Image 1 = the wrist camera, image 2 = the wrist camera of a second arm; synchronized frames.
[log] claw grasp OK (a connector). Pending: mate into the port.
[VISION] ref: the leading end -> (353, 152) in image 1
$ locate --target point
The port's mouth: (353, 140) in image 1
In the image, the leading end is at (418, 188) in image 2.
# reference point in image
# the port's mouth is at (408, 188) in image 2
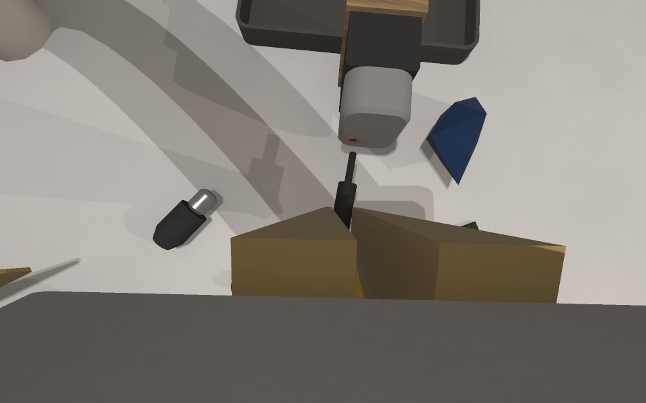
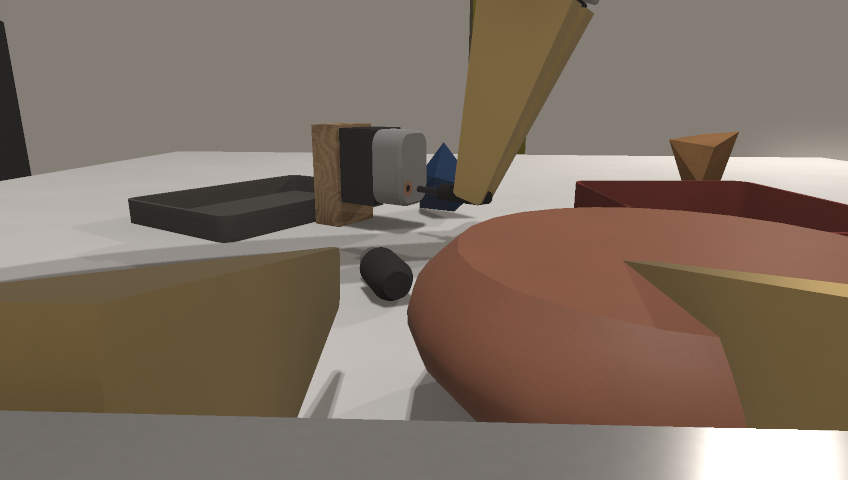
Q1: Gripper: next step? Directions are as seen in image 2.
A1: Swing the connector's rear end 5° farther from the camera, pivoting on its leading end. Then push it straight in.

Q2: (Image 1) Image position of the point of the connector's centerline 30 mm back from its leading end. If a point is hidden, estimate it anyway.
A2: (343, 205)

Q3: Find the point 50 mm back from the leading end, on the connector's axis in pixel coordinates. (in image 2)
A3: (488, 197)

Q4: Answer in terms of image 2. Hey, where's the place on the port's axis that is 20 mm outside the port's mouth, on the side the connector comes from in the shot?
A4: (435, 191)

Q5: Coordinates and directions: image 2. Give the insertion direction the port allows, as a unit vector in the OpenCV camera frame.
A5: [-0.85, -0.14, 0.52]

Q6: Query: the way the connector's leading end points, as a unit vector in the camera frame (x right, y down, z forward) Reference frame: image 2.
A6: [-0.79, -0.16, 0.59]

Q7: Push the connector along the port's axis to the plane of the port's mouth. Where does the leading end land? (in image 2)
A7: (408, 187)

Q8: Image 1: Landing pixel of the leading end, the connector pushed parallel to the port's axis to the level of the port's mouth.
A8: (354, 140)

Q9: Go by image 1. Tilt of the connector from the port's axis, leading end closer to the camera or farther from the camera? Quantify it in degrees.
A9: 0°
